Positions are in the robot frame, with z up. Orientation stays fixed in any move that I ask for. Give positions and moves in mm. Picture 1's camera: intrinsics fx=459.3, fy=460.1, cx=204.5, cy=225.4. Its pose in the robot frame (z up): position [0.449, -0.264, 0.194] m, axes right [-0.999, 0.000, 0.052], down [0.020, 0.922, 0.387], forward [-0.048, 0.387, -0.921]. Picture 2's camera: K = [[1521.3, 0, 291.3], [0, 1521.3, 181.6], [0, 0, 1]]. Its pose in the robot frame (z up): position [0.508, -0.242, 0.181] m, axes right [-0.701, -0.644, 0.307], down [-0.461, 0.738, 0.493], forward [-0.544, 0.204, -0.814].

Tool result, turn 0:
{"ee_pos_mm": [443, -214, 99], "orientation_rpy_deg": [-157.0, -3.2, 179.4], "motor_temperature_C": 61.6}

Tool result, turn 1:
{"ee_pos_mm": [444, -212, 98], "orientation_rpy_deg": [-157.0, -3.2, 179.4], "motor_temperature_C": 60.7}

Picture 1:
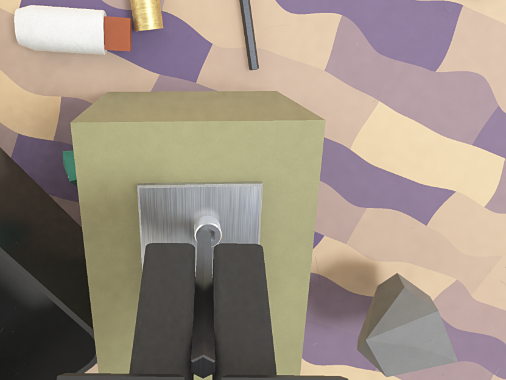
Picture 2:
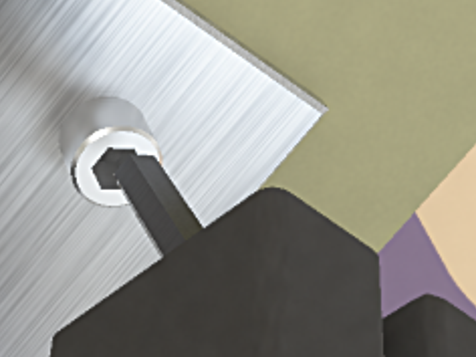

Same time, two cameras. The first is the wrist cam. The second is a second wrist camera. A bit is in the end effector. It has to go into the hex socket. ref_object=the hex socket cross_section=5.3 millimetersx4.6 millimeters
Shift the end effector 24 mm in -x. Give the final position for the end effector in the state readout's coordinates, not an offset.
[420, -212, 98]
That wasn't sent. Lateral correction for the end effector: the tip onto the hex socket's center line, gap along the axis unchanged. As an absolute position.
[442, -209, 98]
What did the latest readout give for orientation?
[-157.0, -3.2, 179.4]
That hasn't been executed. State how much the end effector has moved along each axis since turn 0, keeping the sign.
[1, 2, -1]
